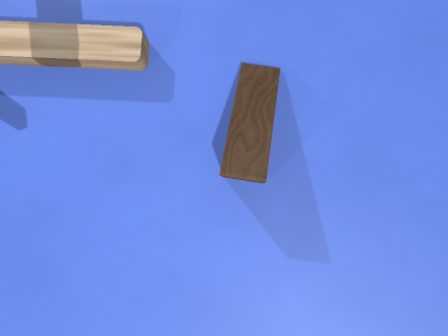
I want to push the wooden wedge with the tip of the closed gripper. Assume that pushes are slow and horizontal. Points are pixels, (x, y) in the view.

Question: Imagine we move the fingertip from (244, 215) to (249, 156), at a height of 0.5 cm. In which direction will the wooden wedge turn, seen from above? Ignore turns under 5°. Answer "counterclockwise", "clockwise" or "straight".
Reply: straight
